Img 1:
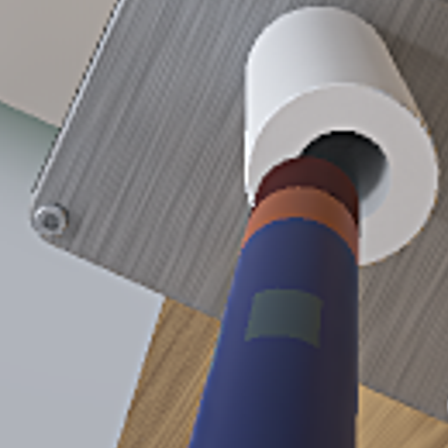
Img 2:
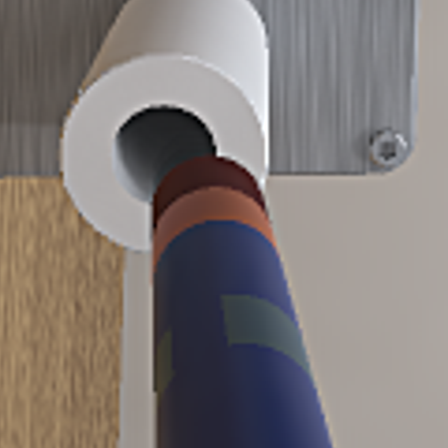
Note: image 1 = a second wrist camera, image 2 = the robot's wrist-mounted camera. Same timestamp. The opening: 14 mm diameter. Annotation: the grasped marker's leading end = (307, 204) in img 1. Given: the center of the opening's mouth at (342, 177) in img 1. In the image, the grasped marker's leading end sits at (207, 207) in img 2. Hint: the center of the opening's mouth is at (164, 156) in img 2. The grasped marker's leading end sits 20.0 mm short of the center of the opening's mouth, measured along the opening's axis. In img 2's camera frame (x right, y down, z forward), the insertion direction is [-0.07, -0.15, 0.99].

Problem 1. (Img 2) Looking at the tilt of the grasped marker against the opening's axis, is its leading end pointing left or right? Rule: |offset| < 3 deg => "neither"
left
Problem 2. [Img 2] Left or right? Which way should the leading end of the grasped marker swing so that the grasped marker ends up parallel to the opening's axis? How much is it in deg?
right, 5 deg
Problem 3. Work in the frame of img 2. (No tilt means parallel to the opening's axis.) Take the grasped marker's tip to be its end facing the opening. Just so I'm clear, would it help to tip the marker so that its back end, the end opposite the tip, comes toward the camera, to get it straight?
No
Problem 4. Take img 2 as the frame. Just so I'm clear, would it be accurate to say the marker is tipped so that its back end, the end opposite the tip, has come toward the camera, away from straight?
Yes
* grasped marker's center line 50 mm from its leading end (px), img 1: (282, 383)
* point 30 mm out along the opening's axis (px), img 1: (360, 255)
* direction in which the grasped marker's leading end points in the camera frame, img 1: [0.18, -0.15, 0.97]
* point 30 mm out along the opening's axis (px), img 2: (144, 238)
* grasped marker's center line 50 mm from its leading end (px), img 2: (235, 396)
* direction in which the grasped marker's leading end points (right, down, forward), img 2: [-0.16, -0.12, 0.98]
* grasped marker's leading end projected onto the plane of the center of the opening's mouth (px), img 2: (213, 156)
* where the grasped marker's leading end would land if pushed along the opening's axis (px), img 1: (300, 157)
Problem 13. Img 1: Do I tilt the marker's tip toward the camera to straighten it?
Yes.
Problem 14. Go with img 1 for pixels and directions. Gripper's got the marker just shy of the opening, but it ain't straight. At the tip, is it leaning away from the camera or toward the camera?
Away
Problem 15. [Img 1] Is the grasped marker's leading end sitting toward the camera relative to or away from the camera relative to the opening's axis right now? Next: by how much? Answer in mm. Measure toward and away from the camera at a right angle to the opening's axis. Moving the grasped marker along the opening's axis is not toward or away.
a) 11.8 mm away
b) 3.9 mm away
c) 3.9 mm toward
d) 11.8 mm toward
c
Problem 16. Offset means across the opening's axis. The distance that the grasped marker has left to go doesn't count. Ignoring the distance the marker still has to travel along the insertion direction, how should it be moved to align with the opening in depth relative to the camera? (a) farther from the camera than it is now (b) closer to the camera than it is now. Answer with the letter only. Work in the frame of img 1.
a
